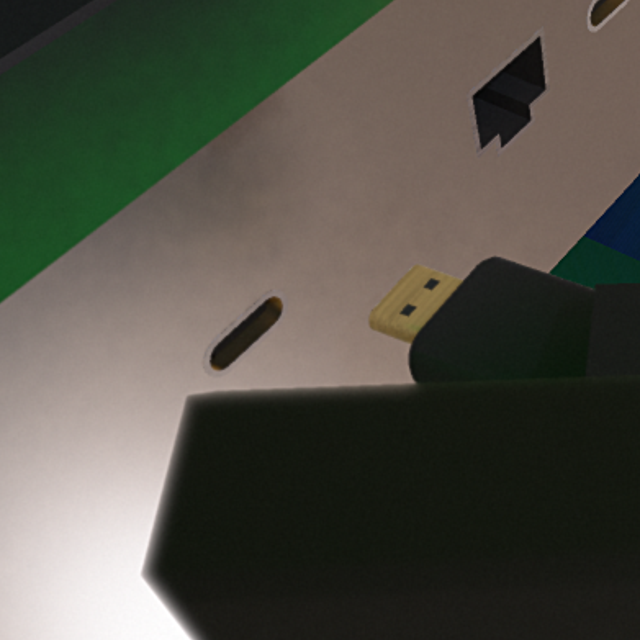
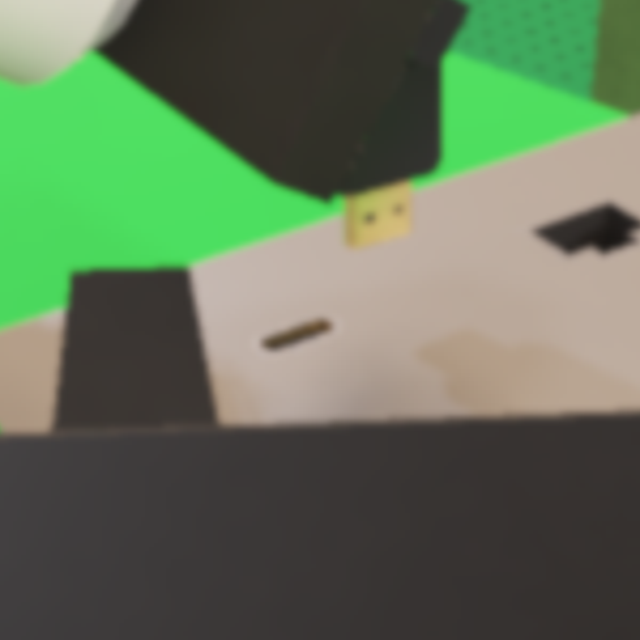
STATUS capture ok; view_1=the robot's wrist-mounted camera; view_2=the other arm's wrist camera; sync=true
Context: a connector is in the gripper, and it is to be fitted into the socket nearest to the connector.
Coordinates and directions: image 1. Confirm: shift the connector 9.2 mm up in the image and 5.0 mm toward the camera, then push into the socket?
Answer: No. That move goes the wrong way. Tilt the connector's rear end 5° down in the image and 3° away from the camera, pivoting on its leading end. Shift the connector 9.2 mm down in the image and 5.0 mm toward the camera. Then slide it straight in.
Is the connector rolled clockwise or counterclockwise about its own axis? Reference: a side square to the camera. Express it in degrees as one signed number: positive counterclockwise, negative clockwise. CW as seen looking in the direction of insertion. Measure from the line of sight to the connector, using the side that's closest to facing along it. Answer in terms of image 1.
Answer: -35
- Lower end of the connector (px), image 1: (394, 296)
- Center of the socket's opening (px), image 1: (246, 333)
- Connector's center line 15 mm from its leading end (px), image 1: (528, 345)
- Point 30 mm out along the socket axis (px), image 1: (515, 475)
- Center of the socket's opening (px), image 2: (297, 335)
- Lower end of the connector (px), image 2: (377, 238)
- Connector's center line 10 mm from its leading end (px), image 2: (377, 151)
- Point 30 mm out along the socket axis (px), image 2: (290, 79)
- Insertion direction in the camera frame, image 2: [0.04, 0.80, 0.60]
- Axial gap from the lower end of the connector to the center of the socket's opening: 8.5 mm
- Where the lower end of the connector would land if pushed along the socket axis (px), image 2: (377, 305)
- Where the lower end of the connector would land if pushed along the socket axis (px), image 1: (324, 261)
